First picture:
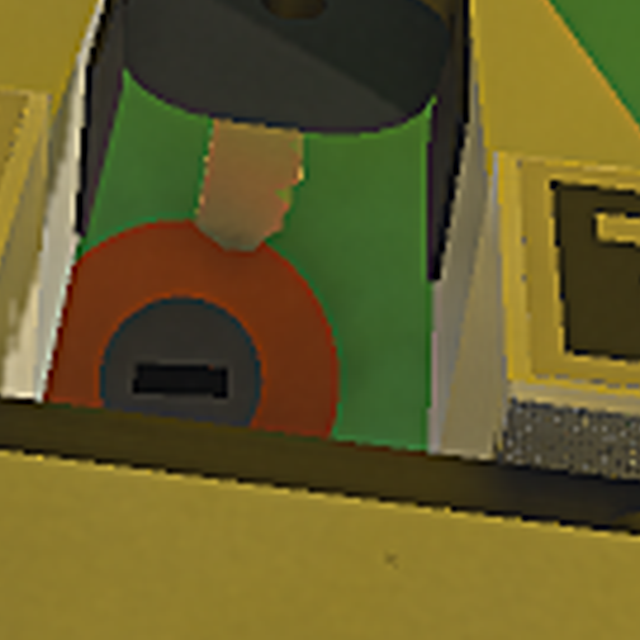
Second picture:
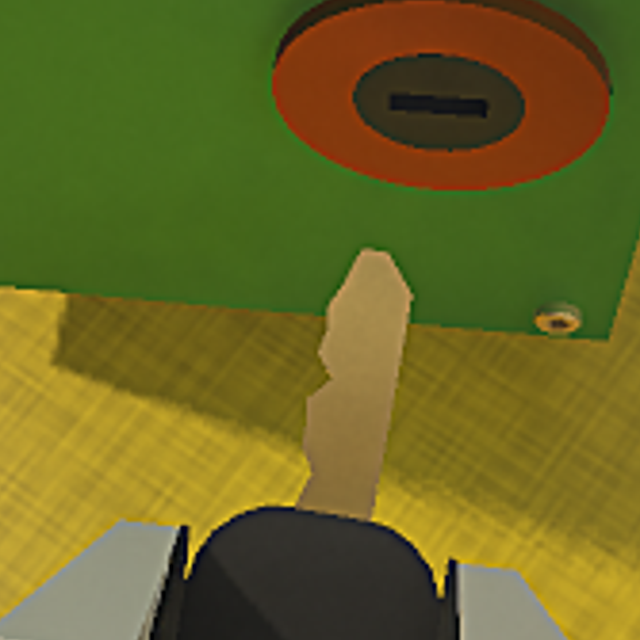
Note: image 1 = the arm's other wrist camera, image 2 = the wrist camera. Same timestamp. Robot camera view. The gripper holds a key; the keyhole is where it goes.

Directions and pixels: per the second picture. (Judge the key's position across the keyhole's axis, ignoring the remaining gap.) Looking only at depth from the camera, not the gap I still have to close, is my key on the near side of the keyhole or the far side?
It's on the far side.

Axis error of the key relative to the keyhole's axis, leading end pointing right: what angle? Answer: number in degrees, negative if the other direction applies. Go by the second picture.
+3

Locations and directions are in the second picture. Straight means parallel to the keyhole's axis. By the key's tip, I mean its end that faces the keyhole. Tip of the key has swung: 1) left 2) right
2

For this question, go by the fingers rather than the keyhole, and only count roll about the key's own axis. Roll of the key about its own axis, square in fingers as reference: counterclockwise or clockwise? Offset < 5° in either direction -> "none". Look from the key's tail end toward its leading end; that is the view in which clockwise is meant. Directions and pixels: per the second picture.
none

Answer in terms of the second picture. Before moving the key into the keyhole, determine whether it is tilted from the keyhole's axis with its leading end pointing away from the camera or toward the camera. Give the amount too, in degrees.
toward, 20°

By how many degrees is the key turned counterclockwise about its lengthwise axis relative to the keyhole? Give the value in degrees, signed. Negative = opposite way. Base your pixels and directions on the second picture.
-5

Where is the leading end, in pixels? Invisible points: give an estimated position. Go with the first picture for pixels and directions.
(239, 238)

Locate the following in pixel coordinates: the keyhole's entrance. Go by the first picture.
(180, 380)

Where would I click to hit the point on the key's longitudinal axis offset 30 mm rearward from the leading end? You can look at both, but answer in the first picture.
(282, 46)

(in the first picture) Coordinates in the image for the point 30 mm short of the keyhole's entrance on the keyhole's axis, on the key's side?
(167, 377)

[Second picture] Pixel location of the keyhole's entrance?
(438, 104)

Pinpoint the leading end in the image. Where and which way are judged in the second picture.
(375, 252)

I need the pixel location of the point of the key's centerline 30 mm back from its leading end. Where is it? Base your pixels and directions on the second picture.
(310, 615)

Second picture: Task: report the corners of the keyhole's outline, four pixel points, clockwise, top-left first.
(389, 92), (488, 99), (487, 117), (389, 109)

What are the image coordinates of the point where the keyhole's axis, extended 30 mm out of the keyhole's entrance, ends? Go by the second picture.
(397, 473)

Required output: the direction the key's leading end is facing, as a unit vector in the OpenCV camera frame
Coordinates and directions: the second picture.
[0.17, -0.98, -0.01]

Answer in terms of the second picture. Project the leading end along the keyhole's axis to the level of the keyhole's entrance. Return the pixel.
(384, 174)

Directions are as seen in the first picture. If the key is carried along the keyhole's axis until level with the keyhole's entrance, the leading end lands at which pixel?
(239, 244)

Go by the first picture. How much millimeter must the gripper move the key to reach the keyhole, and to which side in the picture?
4.6 mm to the left

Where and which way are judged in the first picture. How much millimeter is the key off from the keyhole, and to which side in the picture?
4.6 mm to the right

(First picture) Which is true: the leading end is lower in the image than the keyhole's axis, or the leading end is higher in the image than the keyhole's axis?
higher
